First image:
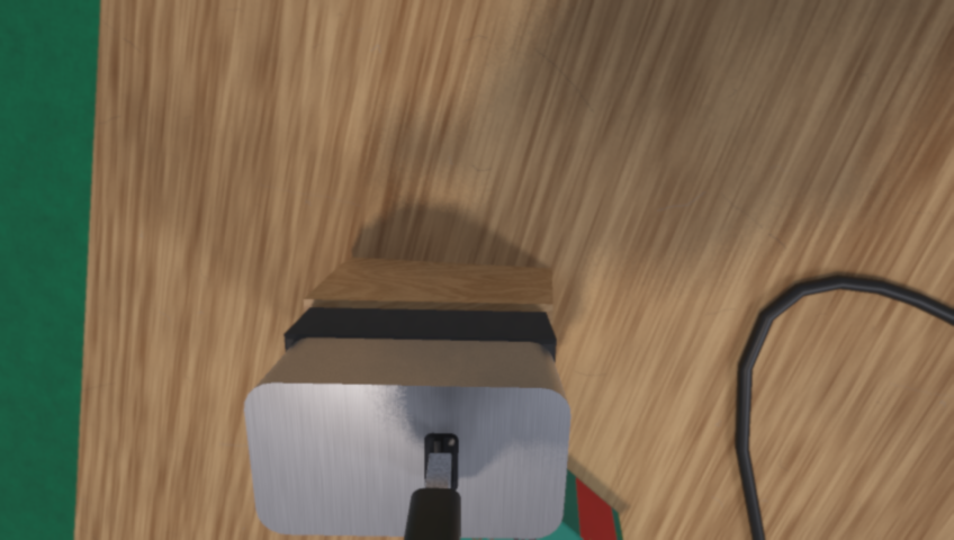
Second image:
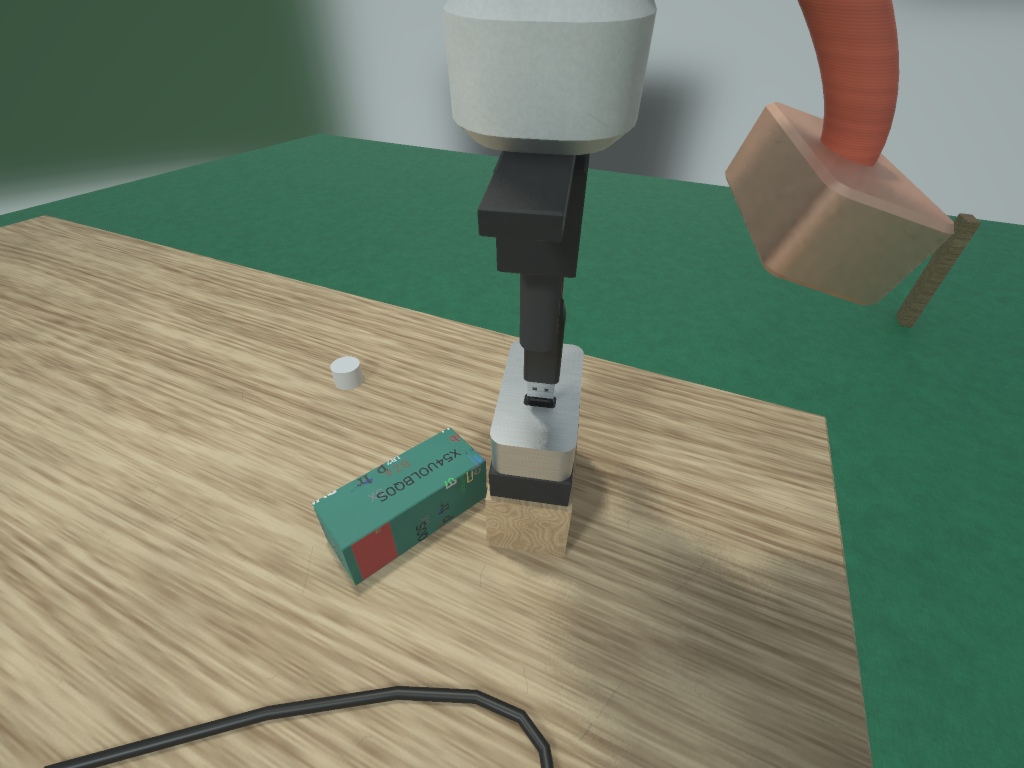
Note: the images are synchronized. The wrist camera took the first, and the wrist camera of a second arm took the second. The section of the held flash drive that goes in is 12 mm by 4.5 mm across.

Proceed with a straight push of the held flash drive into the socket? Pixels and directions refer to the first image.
Yes. It's lined up and straight, so slide it straight in.

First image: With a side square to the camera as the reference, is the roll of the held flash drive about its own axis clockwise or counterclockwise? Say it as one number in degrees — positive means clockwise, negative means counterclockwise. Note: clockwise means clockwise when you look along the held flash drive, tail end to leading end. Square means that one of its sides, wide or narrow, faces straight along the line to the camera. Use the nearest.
-5

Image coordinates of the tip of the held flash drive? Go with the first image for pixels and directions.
[440, 477]

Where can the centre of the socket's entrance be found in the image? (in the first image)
[441, 463]

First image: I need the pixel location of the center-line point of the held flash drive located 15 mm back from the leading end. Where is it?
[434, 534]

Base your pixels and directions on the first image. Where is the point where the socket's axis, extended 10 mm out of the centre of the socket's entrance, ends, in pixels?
[437, 495]

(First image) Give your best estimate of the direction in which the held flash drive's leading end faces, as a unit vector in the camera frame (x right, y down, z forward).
[-0.01, -0.26, 0.96]

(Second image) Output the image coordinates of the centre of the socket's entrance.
[540, 400]

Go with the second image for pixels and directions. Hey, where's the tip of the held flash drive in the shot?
[540, 394]

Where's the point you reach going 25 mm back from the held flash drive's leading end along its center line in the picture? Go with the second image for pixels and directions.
[543, 354]

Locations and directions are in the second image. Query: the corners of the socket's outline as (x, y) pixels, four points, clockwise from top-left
[527, 395], [554, 398], [553, 406], [525, 403]

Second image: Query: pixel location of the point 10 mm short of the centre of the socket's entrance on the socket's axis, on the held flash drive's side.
[540, 386]

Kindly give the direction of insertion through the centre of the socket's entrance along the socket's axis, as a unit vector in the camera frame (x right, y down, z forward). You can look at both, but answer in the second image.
[0.00, 0.68, 0.73]

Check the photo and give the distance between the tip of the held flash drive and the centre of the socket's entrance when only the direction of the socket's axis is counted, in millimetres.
5 mm

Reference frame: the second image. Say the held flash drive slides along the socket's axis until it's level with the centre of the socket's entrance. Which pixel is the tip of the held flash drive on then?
[540, 401]

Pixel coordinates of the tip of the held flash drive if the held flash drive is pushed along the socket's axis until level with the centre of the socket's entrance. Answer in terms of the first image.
[442, 462]

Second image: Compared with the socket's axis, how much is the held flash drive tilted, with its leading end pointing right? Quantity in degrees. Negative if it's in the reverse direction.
0

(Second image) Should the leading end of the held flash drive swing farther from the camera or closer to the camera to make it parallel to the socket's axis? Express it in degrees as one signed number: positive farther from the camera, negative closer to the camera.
0

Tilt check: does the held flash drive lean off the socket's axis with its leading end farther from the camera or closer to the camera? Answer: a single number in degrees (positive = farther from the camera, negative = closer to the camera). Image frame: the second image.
0

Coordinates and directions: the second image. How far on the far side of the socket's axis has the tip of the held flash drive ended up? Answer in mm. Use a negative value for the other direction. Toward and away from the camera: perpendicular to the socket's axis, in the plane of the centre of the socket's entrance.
0

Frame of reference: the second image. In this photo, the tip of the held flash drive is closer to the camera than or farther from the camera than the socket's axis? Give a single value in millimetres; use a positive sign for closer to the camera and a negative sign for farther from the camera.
0
